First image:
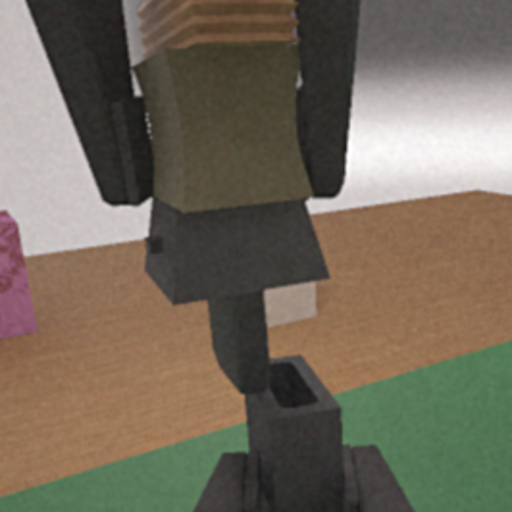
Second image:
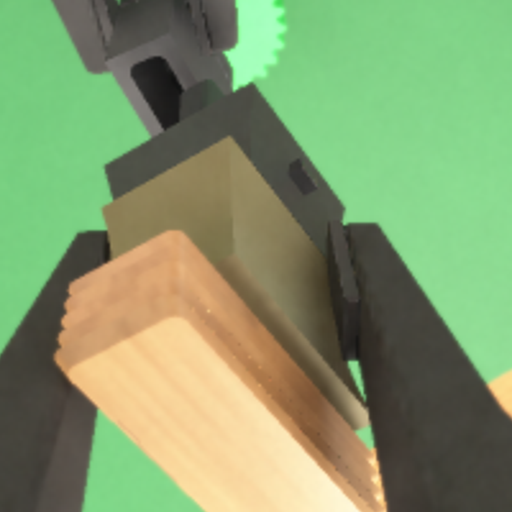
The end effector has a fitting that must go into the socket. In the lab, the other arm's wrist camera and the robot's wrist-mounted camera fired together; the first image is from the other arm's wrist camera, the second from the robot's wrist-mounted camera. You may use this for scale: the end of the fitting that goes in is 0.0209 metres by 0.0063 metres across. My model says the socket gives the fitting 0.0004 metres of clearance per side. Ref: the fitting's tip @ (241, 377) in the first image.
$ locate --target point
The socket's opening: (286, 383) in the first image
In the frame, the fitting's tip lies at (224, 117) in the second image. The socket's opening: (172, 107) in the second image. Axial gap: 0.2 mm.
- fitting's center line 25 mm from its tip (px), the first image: (229, 251)
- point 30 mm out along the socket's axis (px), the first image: (276, 226)
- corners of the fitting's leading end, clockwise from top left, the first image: (217, 365), (241, 360), (269, 390), (242, 396)
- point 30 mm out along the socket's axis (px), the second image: (162, 214)
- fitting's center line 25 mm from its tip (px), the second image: (226, 203)
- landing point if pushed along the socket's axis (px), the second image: (224, 117)
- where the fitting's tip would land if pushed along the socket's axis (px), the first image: (241, 377)
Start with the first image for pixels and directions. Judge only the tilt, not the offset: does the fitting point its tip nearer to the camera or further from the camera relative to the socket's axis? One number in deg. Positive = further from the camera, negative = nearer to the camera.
0.1
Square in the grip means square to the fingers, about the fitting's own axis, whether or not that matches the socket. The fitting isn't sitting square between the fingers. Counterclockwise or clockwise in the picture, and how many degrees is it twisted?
Counterclockwise, 31.4°
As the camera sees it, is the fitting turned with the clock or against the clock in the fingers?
against
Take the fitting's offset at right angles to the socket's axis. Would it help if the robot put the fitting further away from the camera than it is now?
No
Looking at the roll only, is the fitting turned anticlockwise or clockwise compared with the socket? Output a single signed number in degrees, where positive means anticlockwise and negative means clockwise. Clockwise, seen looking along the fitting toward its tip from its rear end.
7.4
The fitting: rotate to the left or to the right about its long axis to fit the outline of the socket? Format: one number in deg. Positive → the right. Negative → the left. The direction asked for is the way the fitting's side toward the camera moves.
-7.4
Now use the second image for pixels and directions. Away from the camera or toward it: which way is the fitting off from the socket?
away
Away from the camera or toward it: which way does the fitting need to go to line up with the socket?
toward
